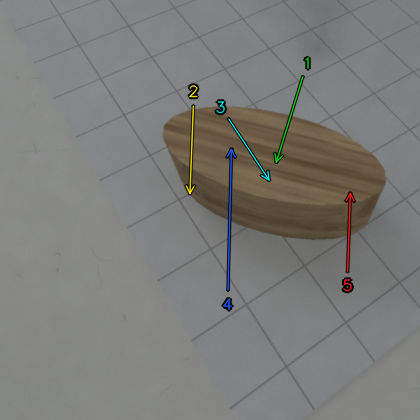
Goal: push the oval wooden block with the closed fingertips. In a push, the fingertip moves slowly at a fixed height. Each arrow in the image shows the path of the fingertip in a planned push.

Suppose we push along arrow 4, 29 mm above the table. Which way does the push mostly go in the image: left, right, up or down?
up

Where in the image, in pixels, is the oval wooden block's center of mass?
(273, 175)

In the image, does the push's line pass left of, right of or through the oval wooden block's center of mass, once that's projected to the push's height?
Left of it

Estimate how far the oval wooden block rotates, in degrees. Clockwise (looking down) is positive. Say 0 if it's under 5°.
39
